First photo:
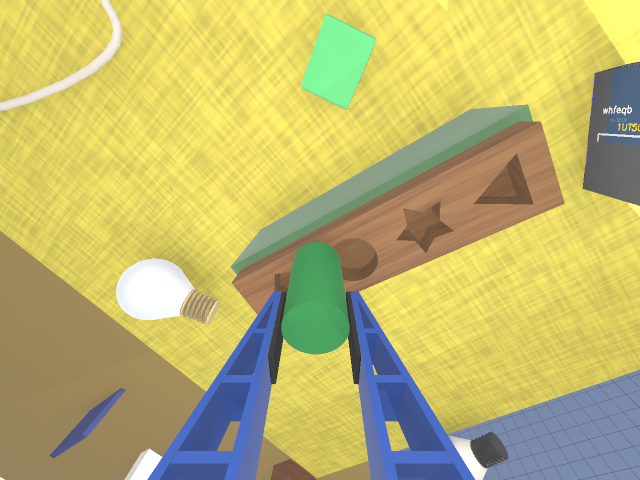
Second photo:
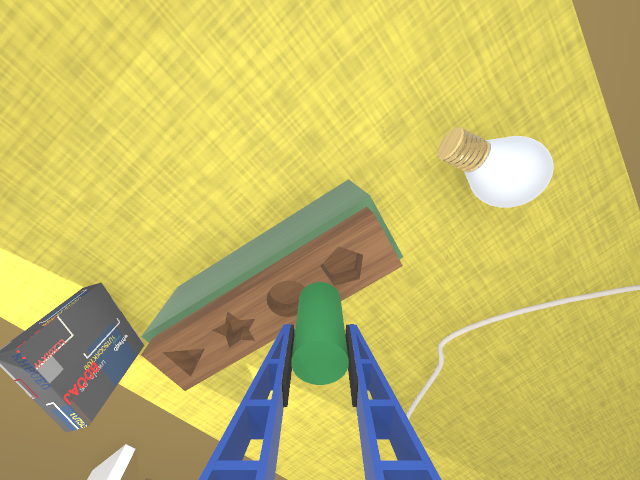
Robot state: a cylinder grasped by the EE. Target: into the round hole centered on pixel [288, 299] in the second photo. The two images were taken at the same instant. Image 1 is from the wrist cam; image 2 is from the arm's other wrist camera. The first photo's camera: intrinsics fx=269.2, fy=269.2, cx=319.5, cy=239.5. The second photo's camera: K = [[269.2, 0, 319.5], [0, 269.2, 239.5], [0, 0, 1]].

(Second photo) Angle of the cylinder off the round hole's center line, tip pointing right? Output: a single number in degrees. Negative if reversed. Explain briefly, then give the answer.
Tip at (320, 300)
50 mm back along its center line: (320, 361)
If it were straight, that would be at (331, 361)
The difference has a component of 11.3 px left
At about 2.17 px/mm, that's 11.3 / 2.17 = 5.2 mm
Its rear end leans asin(5.2 / 50) = 6° that way, so its tip points right
Answer: 6

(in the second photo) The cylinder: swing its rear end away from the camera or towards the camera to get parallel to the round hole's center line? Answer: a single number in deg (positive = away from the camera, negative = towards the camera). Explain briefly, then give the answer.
If it were straight, the cylinder would be seen about 34° from end-on
It's seen about 34° from end-on
Its rear end leans 34 - 34 = 0°
Answer: 0

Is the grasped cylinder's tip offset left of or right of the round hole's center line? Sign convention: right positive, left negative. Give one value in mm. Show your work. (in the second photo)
Tip at (320, 300), round hole at (288, 299)
Gap along the axis ≈ 4.3 mm
Pushed straight in, it lands at (319, 296)
Its miss has a component of 31.2 px right
Scale that way ≈ 1.56 px/mm
Offset = 31.2 / 1.56 = 20.0 mm
Answer: 20.0
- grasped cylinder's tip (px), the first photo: (316, 263)
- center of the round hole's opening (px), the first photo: (353, 260)
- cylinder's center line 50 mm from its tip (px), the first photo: (315, 327)
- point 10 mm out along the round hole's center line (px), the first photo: (353, 269)
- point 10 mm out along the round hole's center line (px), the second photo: (288, 308)
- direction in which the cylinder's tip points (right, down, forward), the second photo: [0.00, -0.36, 0.93]
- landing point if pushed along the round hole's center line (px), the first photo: (317, 259)
